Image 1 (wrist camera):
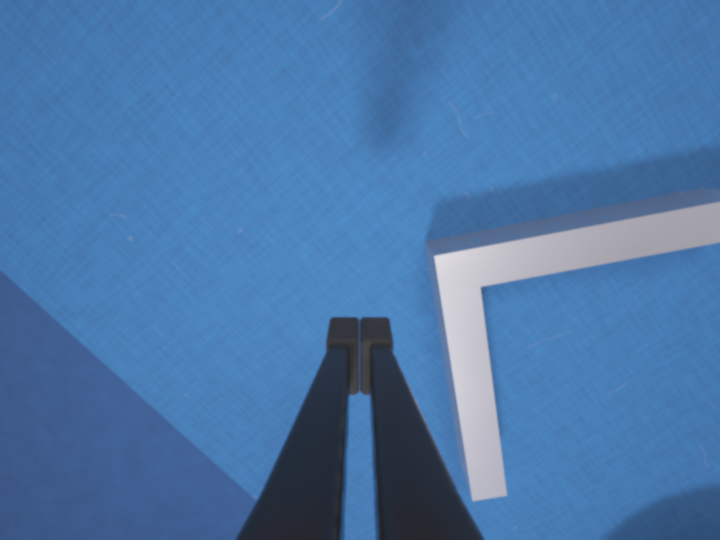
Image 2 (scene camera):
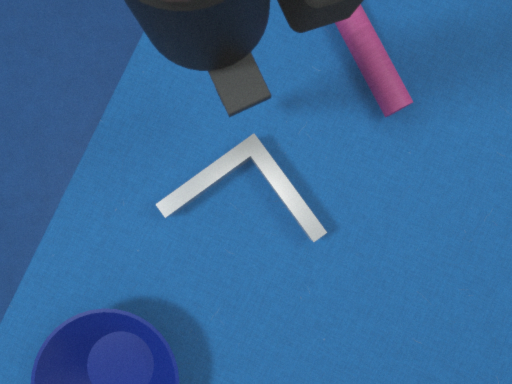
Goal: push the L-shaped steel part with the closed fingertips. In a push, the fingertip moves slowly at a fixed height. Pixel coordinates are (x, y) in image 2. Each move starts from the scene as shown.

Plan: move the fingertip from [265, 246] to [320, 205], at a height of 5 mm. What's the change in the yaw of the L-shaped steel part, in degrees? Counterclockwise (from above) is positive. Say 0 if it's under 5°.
23

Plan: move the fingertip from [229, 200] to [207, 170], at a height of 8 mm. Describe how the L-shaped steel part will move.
It slides, and turns clockwise by about 15° (seen from above).

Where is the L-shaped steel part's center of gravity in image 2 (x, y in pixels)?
[247, 184]

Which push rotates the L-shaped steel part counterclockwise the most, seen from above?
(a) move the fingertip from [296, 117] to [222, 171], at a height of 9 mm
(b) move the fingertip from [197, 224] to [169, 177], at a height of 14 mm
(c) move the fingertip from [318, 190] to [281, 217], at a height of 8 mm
(a)

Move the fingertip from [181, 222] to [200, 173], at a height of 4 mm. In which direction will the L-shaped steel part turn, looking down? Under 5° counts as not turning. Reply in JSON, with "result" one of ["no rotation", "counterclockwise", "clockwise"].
{"result": "clockwise"}

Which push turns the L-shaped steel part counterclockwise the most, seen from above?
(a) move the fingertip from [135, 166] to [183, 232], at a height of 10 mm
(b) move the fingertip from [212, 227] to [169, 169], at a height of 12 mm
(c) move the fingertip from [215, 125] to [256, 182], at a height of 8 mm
(a)

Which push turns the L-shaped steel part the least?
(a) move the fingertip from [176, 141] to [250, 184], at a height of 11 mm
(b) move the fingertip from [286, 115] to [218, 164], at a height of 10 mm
(a)
